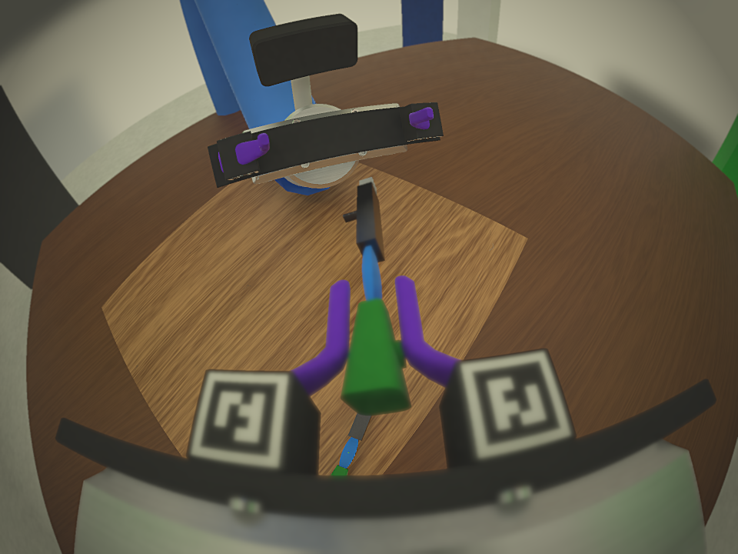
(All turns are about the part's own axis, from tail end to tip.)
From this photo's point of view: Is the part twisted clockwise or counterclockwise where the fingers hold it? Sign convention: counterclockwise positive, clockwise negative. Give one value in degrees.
14
